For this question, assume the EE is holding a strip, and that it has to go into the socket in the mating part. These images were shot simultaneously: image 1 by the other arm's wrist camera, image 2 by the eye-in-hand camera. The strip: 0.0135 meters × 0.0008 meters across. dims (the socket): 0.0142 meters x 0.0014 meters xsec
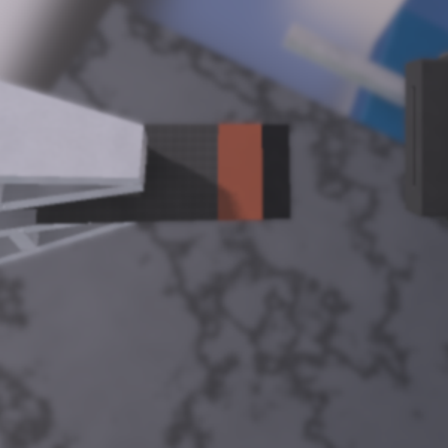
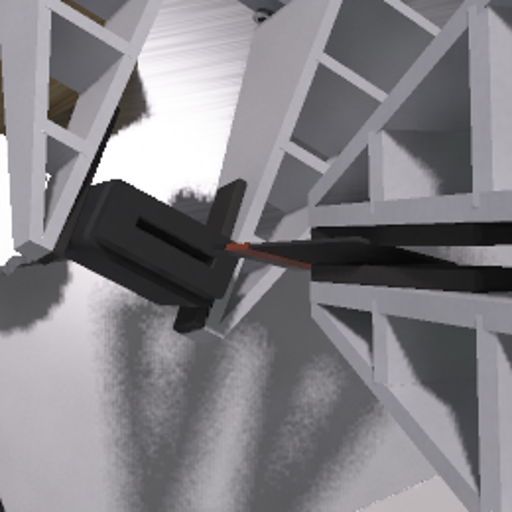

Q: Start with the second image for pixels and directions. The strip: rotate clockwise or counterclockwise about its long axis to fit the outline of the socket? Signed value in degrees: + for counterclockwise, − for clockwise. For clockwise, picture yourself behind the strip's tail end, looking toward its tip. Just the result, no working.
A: -14

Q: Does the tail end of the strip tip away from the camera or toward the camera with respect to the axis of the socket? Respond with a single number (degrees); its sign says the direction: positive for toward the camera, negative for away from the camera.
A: 0

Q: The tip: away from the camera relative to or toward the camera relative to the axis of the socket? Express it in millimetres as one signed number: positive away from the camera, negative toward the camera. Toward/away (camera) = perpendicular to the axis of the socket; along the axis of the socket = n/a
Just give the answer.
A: 4

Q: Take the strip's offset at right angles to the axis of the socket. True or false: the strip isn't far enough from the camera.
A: False

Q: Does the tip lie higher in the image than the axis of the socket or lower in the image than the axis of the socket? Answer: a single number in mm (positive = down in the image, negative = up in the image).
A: 3

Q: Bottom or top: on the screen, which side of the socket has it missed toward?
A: bottom

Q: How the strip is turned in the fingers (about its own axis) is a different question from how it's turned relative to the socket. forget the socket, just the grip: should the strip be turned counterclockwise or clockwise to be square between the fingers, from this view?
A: counterclockwise

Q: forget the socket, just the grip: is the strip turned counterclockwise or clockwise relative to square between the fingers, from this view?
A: clockwise
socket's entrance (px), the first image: (412, 137)
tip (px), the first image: (290, 171)
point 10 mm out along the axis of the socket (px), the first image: (344, 137)
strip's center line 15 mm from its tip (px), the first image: (181, 172)
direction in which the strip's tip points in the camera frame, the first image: [0.98, 0.00, 0.17]
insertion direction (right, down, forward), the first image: [0.98, 0.00, 0.18]
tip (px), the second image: (255, 258)
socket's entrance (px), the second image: (176, 242)
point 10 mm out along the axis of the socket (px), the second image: (205, 240)
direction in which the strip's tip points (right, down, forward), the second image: [-0.39, 0.06, 0.92]
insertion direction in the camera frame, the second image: [-0.39, 0.06, 0.92]
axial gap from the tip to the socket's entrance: 18 mm
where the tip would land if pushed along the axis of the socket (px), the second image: (199, 260)
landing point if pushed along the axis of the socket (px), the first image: (411, 169)
